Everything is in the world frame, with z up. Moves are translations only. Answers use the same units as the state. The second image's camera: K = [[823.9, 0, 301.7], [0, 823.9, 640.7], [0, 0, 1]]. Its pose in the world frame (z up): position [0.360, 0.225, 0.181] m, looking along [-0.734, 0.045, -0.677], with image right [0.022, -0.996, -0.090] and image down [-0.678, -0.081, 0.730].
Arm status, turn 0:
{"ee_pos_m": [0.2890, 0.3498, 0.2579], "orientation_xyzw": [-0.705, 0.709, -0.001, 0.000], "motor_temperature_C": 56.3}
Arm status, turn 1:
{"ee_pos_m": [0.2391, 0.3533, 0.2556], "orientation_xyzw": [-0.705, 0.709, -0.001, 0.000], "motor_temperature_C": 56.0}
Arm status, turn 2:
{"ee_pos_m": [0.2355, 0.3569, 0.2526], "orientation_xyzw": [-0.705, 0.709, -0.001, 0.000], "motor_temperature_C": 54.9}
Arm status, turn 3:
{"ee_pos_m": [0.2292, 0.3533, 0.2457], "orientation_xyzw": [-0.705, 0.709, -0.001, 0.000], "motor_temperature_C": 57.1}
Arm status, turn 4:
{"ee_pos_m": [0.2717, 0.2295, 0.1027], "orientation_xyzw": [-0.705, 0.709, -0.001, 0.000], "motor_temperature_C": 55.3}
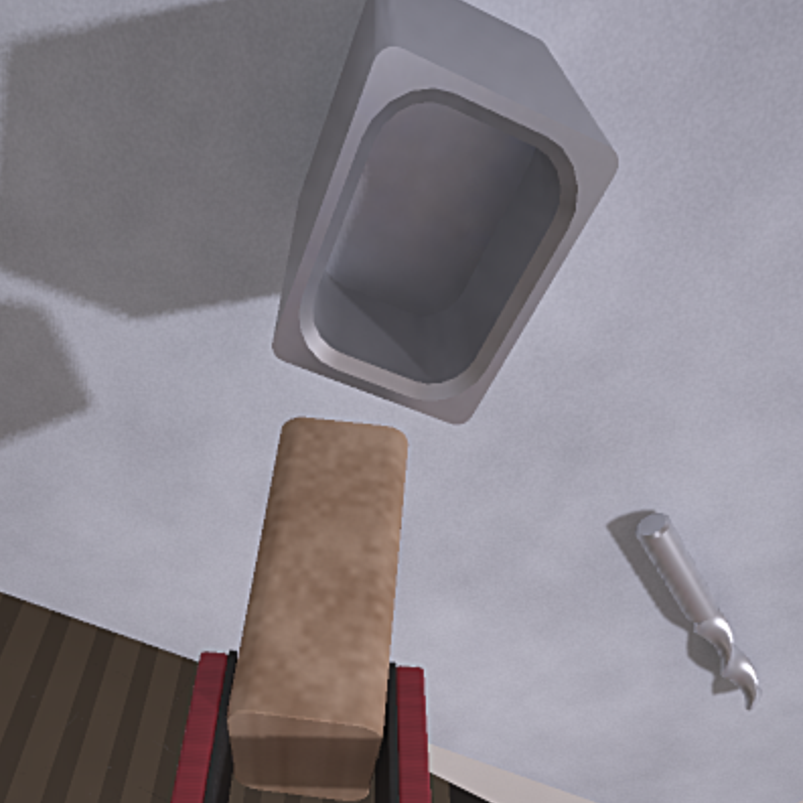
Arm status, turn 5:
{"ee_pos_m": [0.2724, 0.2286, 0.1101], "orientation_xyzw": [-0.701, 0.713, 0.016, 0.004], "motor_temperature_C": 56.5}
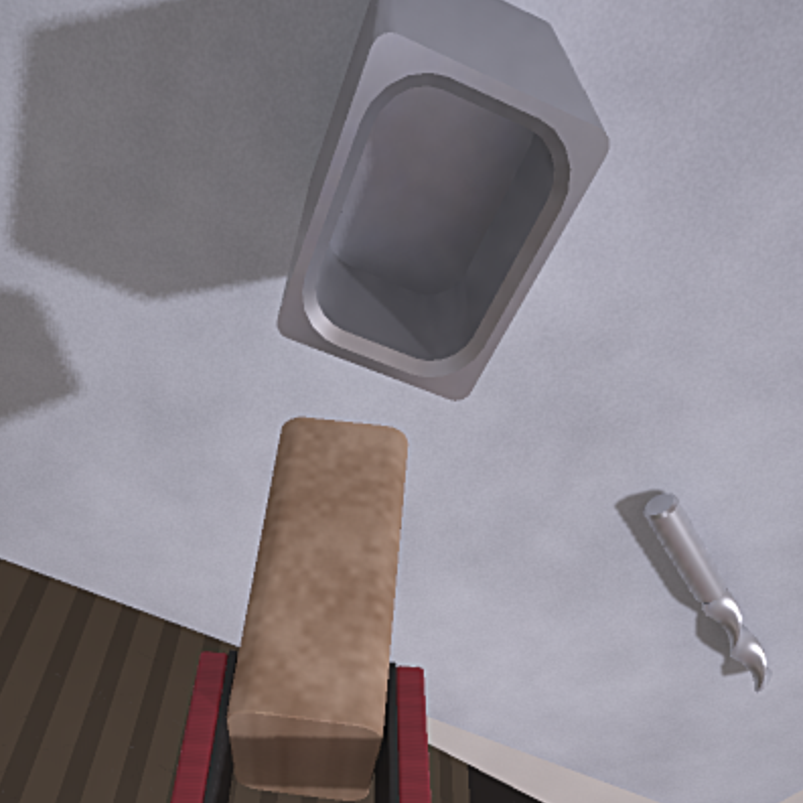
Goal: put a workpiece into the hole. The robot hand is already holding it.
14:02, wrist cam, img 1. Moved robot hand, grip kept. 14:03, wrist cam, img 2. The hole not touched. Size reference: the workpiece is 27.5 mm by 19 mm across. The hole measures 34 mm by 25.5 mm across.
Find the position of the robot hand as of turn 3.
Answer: [0.2292, 0.3533, 0.2457]

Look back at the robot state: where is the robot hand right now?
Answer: [0.2724, 0.2286, 0.1101]
